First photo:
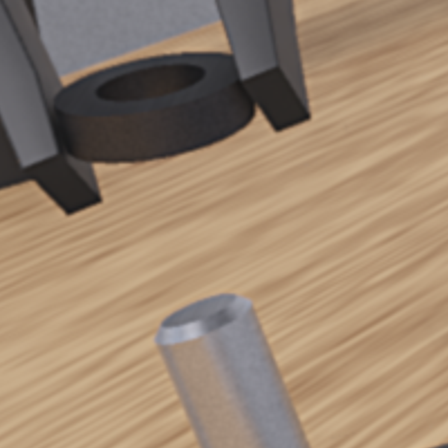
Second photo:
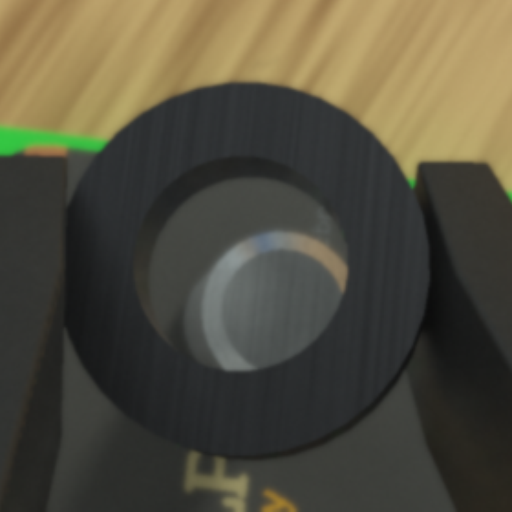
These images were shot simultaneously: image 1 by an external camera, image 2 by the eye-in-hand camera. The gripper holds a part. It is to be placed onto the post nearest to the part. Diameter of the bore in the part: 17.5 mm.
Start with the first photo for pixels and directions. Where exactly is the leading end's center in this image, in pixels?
(161, 129)

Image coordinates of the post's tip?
(198, 310)

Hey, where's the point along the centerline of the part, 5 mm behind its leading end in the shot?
(154, 99)

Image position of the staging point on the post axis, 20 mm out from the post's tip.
(151, 197)

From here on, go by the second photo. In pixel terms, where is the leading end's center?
(249, 277)

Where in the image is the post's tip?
(283, 311)

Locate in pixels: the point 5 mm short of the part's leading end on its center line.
(243, 266)

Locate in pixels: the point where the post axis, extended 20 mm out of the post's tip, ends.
(305, 305)

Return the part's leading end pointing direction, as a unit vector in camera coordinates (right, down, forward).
[0.14, 0.33, 0.93]

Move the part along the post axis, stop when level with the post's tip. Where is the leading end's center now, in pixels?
(226, 291)

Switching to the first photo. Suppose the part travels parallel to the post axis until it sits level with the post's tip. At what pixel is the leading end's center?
(232, 301)

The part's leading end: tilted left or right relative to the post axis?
left

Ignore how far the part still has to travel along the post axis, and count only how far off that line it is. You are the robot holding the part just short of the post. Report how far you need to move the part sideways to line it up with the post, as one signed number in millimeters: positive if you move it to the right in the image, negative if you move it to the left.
-5.5 mm

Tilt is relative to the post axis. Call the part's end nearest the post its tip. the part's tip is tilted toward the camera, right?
no

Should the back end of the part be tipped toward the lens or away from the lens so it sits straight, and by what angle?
Away from the lens, 9°
